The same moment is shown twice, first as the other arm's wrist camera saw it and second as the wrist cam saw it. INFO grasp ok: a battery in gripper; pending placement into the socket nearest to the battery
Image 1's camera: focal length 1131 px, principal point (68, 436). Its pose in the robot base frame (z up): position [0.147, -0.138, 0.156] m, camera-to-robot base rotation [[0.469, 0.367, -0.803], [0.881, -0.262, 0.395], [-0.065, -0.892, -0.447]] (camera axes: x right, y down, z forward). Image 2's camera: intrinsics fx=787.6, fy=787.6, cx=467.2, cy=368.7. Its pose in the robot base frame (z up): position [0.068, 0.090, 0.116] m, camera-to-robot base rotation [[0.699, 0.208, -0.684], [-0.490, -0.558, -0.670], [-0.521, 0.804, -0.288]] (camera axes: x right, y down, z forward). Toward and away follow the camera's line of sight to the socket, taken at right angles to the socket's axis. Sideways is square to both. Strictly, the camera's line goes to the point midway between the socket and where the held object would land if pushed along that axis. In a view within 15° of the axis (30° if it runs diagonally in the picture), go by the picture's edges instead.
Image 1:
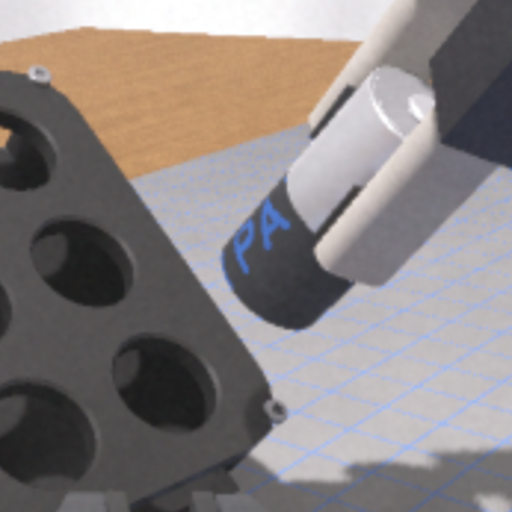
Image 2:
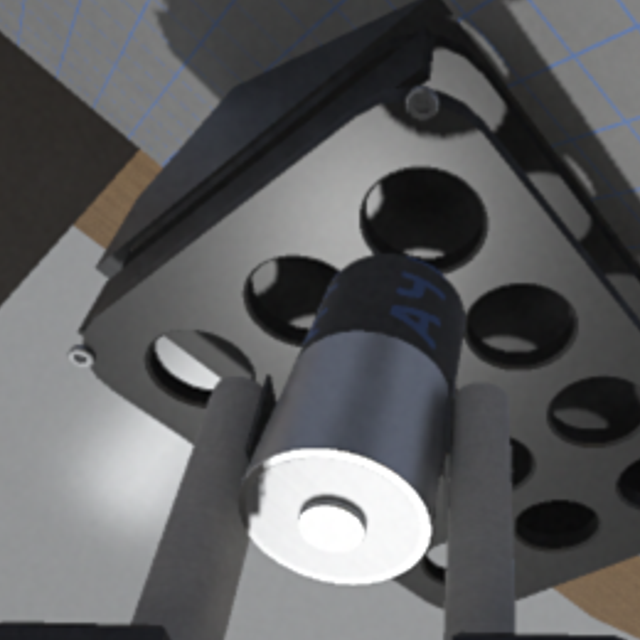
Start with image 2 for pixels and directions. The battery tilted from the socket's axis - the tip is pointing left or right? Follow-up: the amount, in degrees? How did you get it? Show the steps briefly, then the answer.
Tip at (395, 315)
50 mm back along its center line: (333, 522)
If it were straight, that would be at (365, 548)
The difference has a component of 34.1 px left
At about 7.49 px/mm, that's 34.1 / 7.49 = 4.6 mm
Its tail end leans asin(4.6 / 50) = 5° that way, so its tip points right
=> right, 5°
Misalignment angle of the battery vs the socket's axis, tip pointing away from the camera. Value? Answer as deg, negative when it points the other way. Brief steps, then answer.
If it were straight, the battery would be seen about 40° from end-on
It's seen about 35° from end-on
Its tail end leans 40 - 35 = 5° toward the camera, so its tip points away from the camera
=> 5
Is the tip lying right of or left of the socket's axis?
left
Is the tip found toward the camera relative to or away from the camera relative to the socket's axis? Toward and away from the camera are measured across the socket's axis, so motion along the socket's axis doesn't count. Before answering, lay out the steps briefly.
Image 2: tip at (395, 315), socket at (423, 224)
Image 1: tip at (270, 283), socket at (167, 381)
Let g be the gap along the axis, d the offset away from image 2's camera, and s the offset to the right in image 2
s ≈ -3.6 mm
In image 2 it looks 16.9 mm out along the axis: 0.55 g + 0.84 d + 0.02 s = 16.9
In image 1 it looks 30.6 mm out along the axis: 0.66 g - 0.27 d - 0.7 s = 30.6
Solving: g = 40.1 mm, d = -6.0 mm
=> toward
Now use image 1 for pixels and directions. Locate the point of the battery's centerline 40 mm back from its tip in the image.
(391, 154)
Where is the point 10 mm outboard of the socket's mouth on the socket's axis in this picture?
(185, 359)
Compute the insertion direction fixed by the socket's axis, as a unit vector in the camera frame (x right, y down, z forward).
[-0.34, 0.48, 0.80]
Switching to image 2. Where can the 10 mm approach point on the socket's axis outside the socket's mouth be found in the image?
(421, 250)
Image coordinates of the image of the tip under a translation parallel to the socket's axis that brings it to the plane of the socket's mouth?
(410, 199)
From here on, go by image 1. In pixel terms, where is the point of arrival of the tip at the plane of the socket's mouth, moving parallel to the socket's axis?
(191, 379)
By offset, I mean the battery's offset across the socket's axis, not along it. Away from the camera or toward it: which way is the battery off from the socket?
away
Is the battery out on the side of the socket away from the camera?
Yes
